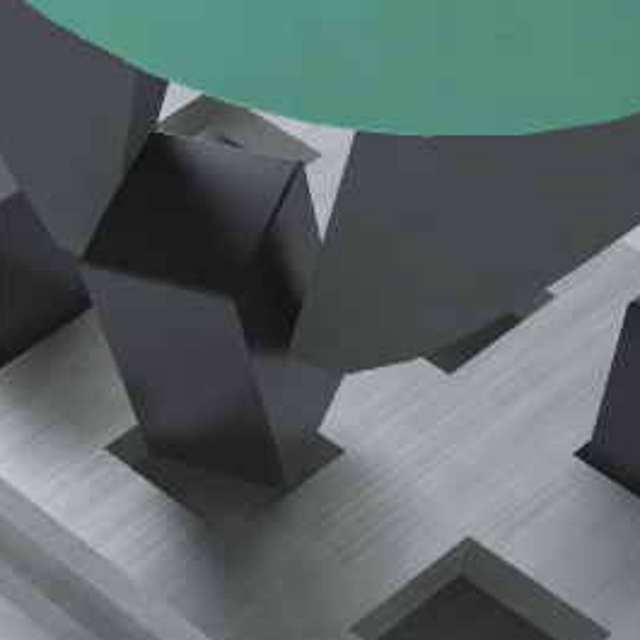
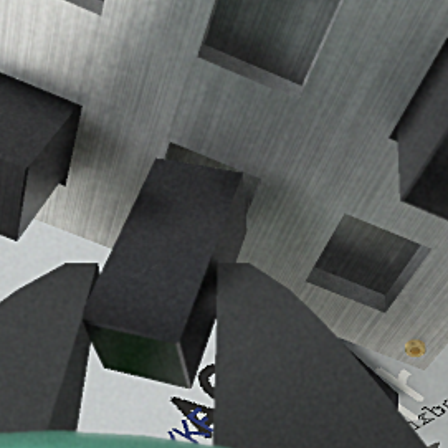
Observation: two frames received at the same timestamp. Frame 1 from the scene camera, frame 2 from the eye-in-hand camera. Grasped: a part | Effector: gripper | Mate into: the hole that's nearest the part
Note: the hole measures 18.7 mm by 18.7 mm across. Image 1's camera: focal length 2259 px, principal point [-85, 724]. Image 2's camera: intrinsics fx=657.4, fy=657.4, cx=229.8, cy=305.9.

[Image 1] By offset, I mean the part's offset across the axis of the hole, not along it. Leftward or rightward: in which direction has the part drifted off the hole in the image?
Rightward

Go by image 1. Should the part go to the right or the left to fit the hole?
It should go to the left.

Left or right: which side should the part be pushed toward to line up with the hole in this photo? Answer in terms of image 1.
left

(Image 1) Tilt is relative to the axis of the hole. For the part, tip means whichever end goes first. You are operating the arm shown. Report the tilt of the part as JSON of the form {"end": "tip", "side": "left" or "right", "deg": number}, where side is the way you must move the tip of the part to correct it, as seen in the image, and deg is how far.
{"end": "tip", "side": "left", "deg": 12.4}

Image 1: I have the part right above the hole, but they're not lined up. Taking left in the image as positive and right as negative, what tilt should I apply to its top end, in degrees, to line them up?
-12.4°

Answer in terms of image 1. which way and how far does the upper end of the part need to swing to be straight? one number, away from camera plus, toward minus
+13.8°

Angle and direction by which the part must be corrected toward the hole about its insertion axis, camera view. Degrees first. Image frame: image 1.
19.4° clockwise

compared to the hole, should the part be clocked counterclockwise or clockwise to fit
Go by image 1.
clockwise

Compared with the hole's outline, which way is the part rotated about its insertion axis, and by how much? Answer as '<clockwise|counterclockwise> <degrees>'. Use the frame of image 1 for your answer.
counterclockwise 19.4

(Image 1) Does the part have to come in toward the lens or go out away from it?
in

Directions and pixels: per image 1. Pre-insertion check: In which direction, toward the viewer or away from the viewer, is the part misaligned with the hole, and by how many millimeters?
Away from the viewer, 2.6 mm

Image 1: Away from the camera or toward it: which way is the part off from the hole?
away
